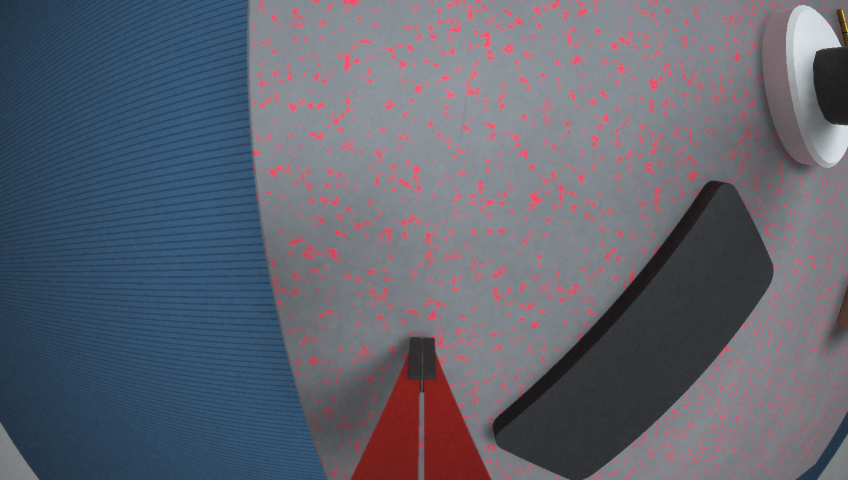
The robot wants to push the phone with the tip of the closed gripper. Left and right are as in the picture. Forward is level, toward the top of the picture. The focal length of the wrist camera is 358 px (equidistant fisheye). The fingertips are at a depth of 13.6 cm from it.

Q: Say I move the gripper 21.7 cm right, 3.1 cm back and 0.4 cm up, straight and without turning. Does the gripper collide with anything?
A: Yes
